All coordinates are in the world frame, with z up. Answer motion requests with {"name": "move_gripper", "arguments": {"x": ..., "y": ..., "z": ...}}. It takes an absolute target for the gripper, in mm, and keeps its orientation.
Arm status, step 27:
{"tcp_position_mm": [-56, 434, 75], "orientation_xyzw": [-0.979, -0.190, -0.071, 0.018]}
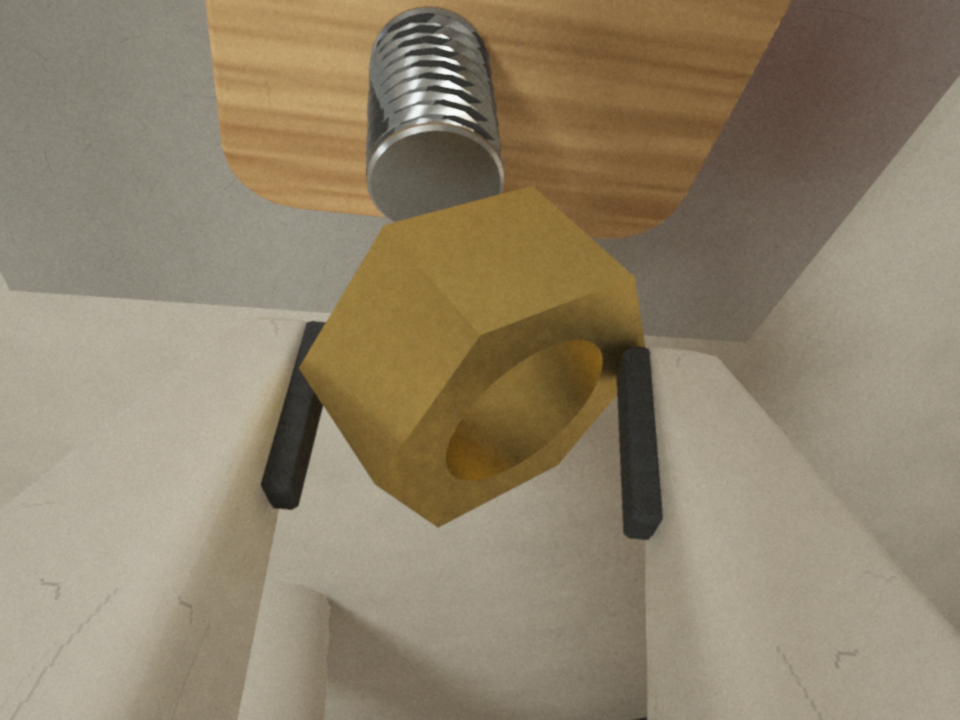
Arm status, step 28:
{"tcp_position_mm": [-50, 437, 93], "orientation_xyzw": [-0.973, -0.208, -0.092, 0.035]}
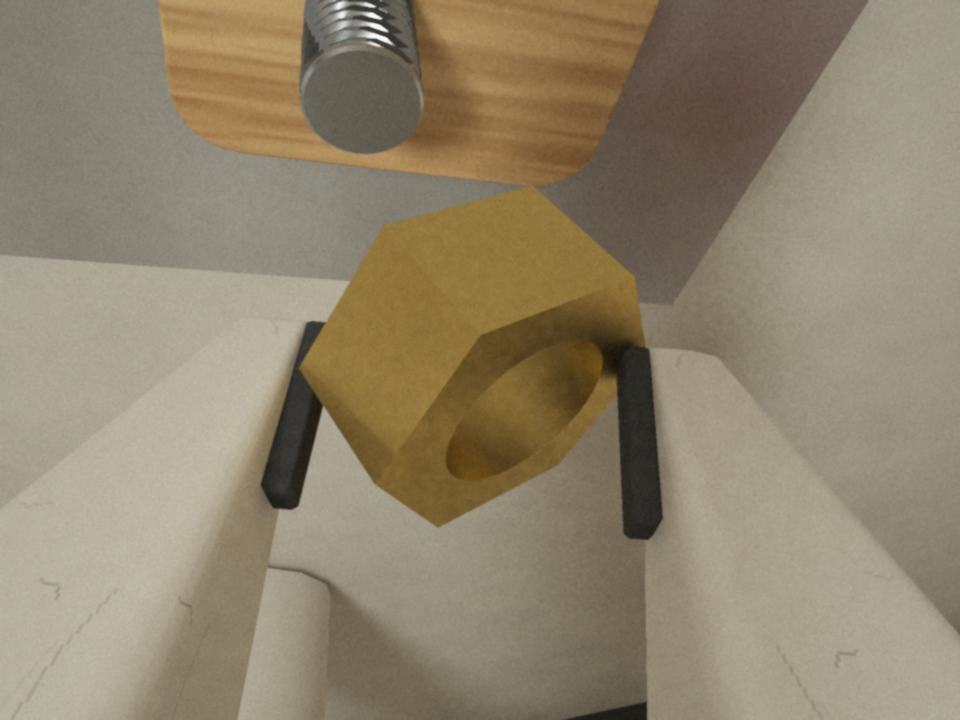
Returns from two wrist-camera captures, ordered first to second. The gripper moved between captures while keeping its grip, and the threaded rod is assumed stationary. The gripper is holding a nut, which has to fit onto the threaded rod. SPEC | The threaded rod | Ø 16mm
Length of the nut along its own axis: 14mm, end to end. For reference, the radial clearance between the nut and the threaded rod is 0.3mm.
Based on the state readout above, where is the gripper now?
[-50, 437, 93]
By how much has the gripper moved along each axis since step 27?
[6, 3, 18]
